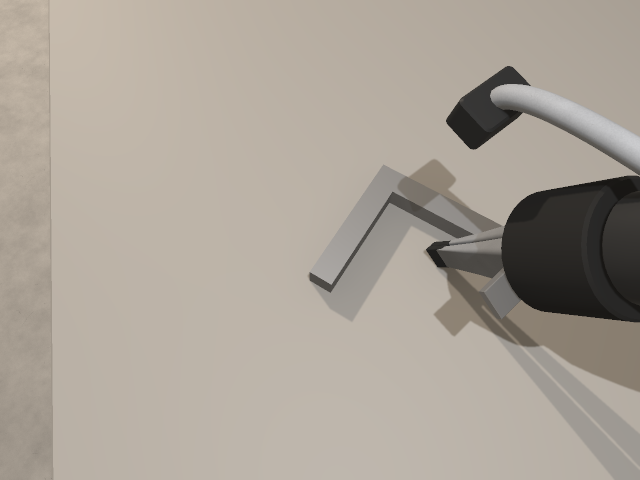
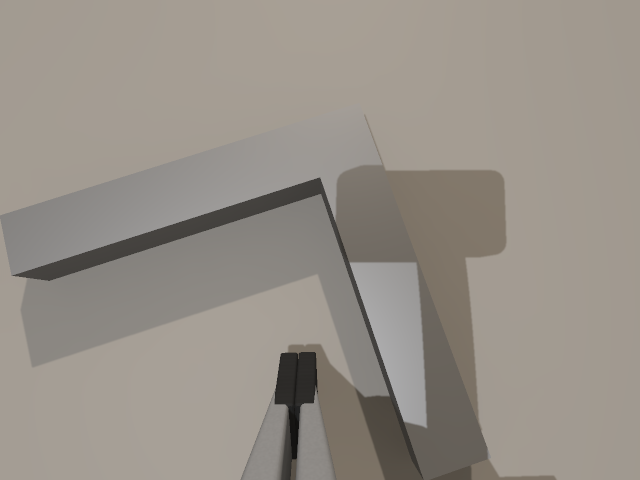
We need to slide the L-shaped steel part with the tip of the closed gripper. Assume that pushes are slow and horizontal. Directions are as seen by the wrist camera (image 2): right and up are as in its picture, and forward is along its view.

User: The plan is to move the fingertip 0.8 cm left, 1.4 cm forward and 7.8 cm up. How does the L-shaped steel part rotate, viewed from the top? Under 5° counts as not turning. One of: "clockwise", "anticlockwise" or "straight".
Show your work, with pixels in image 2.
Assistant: The push goes from (299, 376) to (278, 154).
In image 2, it goes mostly up.
The center of mass is at (282, 243).
The push's line passes through the center of mass.
Pushing up, through the center of mass, slides it with almost no turn.
Answer: straight

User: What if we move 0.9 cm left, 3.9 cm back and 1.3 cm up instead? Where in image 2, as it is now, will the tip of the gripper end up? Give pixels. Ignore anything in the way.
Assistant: (255, 372)

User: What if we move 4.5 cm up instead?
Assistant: (301, 243)
